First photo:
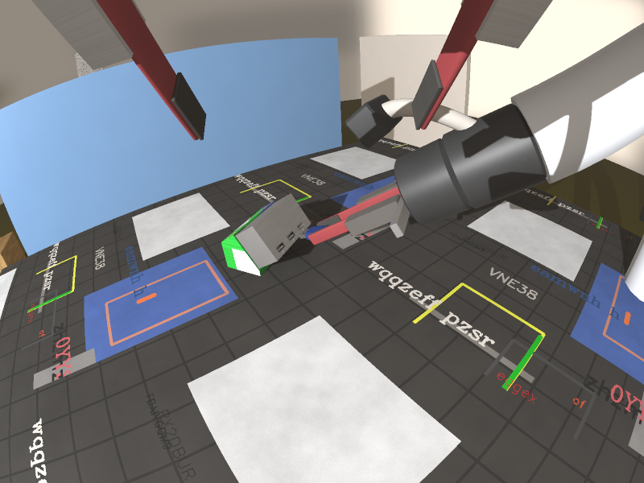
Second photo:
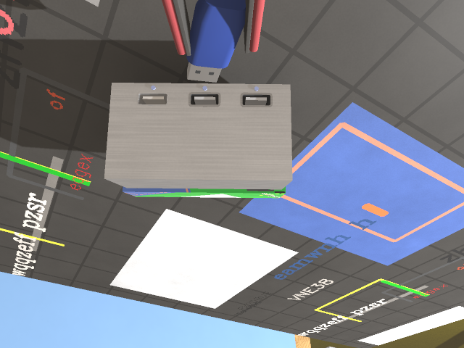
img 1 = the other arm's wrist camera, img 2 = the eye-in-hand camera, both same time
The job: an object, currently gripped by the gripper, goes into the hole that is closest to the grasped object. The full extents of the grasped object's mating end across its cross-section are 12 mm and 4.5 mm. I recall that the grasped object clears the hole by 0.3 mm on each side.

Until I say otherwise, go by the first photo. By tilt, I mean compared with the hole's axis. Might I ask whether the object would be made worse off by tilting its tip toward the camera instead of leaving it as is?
No
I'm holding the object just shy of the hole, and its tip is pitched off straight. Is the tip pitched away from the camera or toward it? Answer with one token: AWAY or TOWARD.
AWAY
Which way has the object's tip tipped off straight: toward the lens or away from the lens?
Away from the lens, by 12°.
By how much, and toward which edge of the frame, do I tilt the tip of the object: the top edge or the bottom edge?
13° toward the bottom edge
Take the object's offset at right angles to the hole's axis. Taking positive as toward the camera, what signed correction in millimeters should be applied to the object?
+0.7 mm
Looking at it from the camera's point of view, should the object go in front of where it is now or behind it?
front
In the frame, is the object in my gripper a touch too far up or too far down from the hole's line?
down
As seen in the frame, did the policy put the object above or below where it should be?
Below
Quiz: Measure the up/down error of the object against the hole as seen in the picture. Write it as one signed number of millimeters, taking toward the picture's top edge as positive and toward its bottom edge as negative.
-3.0 mm
